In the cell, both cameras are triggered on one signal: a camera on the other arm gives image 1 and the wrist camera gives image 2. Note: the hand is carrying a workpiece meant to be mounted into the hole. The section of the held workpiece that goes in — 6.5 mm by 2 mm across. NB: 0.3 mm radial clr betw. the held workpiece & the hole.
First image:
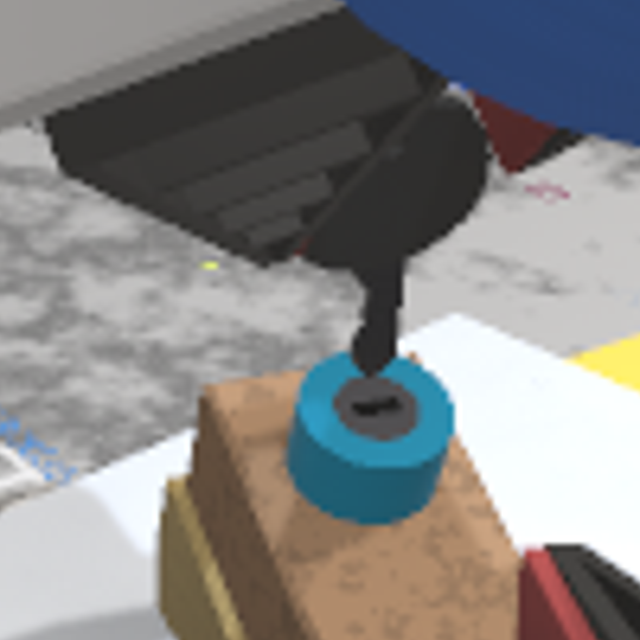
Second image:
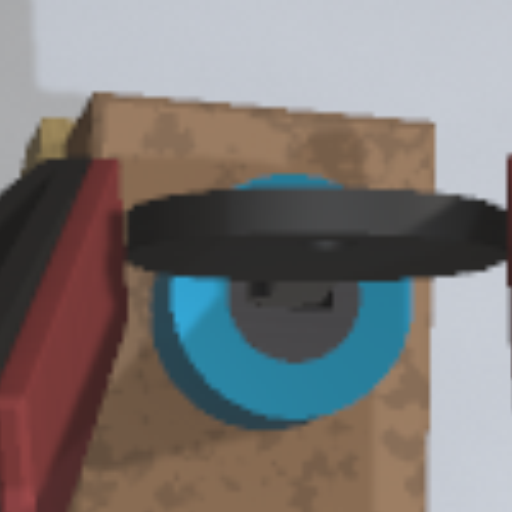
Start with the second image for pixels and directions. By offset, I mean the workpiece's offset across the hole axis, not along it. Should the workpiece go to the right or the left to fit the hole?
It should go to the right.

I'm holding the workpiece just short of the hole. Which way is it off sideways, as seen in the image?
Left.

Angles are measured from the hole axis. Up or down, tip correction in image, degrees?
Down 2°

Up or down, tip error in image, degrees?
Up 2°

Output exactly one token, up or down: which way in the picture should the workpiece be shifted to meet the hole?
up

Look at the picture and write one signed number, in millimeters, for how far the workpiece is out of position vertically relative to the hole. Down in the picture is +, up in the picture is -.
+1.7 mm

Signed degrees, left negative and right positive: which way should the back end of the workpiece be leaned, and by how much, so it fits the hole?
+8°

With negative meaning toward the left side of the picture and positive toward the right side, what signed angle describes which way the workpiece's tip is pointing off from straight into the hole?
+8°
